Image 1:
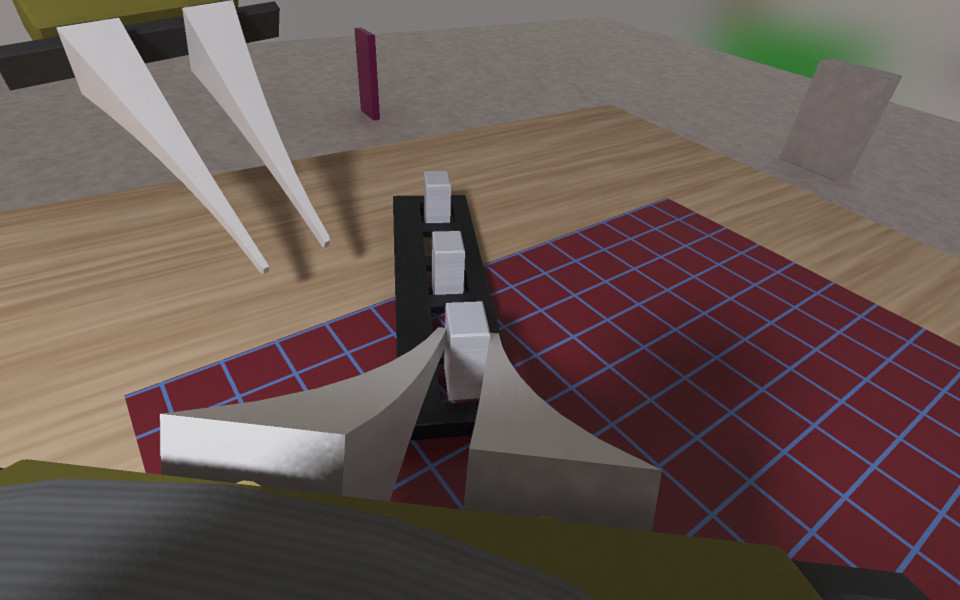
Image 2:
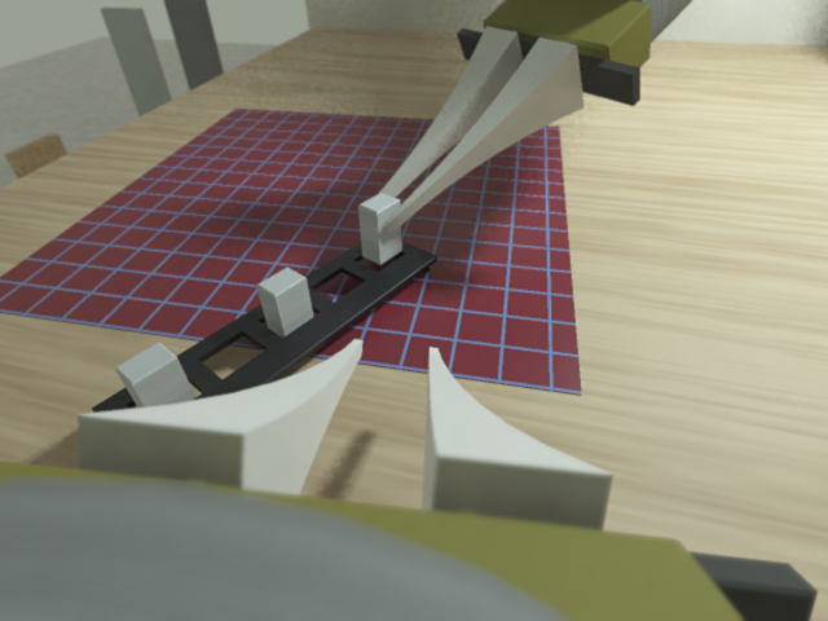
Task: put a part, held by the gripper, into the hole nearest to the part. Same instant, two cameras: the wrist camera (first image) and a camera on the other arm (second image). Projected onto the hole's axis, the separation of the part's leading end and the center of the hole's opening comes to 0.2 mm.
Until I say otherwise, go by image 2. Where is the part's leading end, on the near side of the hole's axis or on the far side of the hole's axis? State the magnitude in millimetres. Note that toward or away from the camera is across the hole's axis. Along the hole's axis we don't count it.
1.7 mm to the far side

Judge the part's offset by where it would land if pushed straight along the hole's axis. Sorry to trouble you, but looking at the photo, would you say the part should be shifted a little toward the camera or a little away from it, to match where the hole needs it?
toward

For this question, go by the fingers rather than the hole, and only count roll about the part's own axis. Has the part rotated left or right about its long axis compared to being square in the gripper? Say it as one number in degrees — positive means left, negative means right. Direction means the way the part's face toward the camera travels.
-13
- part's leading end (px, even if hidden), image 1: (463, 382)
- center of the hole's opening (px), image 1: (462, 378)
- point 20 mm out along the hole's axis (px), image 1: (464, 338)
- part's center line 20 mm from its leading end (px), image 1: (465, 342)
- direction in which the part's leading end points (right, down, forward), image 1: [-0.06, 0.78, 0.62]
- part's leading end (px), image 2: (382, 254)
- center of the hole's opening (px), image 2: (379, 256)
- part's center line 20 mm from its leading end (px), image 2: (380, 222)
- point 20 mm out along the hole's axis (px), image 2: (377, 224)
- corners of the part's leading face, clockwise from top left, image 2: (364, 257), (384, 244), (399, 251), (380, 264)
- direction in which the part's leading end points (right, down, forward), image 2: [0.02, 0.76, 0.65]
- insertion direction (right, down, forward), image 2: [0.02, 0.75, 0.66]
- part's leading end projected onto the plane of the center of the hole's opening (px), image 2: (382, 254)
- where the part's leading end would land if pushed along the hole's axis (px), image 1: (463, 382)

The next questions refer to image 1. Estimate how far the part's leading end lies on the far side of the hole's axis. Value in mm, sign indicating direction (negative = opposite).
-2.2

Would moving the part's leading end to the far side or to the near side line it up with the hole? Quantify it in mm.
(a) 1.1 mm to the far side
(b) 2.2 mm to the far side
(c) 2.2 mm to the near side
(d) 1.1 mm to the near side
b
